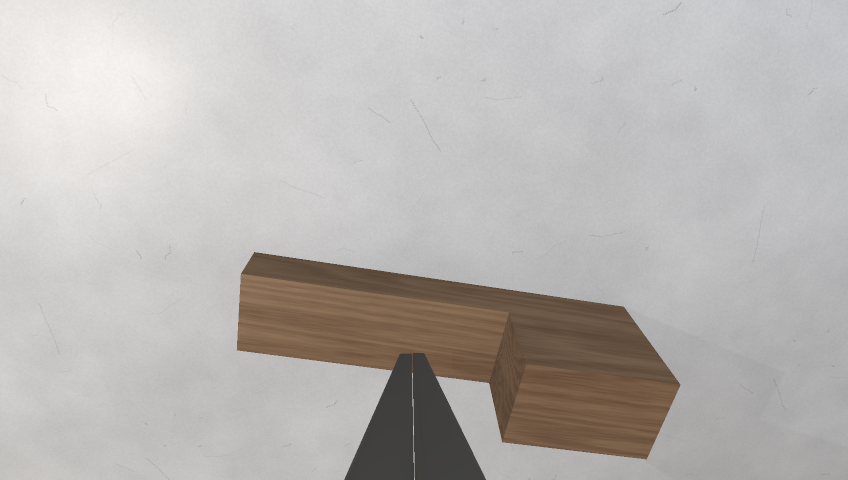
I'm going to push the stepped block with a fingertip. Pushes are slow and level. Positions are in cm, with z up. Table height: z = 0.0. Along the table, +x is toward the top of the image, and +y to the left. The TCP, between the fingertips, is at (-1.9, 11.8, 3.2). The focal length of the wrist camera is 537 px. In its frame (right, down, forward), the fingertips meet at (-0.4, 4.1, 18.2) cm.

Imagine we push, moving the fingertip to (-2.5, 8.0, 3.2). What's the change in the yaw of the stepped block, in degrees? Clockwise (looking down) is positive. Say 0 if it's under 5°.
0
